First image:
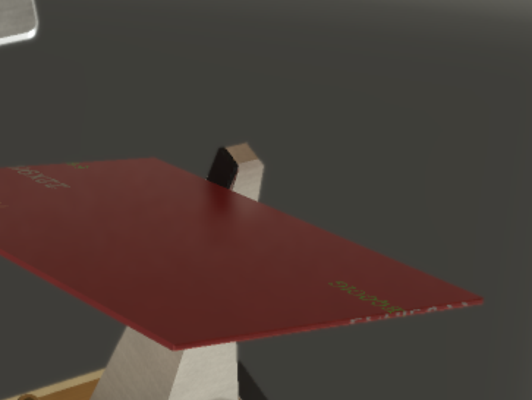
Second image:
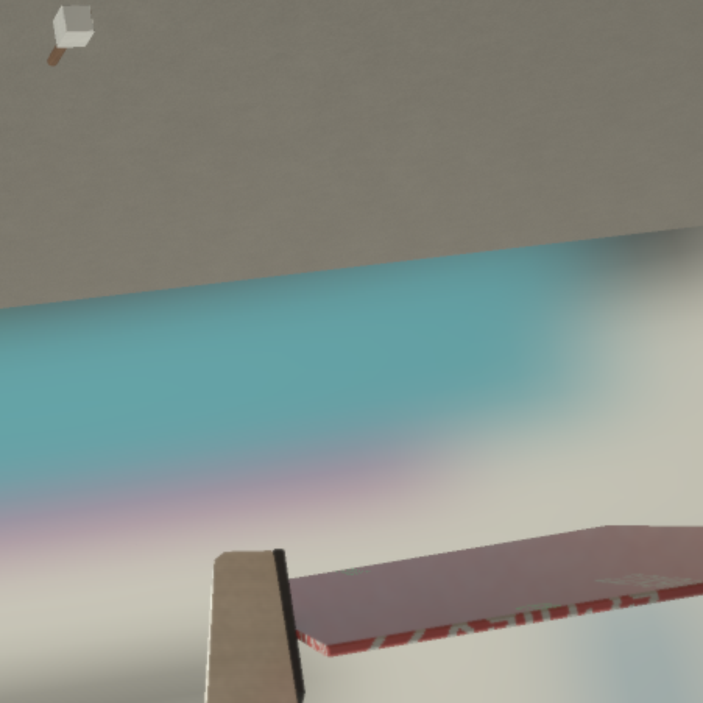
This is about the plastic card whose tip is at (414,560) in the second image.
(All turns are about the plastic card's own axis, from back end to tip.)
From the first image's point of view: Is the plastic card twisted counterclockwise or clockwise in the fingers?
Clockwise
